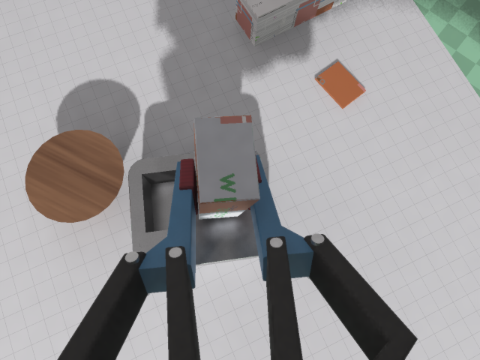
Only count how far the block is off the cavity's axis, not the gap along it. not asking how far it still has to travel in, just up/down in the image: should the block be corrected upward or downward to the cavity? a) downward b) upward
a
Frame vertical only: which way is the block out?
Toward the top
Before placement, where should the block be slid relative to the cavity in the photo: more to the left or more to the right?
It should be slid more to the left.
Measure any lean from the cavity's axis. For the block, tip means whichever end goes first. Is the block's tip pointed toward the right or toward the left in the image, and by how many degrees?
Toward the left, 5.1°
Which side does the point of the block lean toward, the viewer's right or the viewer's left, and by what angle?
The viewer's left, 5.1°
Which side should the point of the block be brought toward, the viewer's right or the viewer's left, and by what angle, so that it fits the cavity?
The viewer's right, 5.1°
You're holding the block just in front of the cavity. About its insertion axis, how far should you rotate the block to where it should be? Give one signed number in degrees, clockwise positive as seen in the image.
-2.3°
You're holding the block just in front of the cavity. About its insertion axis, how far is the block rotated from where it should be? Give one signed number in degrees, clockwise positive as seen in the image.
+2.3°
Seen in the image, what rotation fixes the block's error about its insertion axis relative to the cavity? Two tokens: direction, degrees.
anticlockwise 2.3
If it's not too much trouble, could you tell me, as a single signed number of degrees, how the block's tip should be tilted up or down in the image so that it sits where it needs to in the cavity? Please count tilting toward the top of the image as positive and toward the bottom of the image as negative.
-3.8°
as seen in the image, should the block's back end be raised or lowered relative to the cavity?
it should be raised.
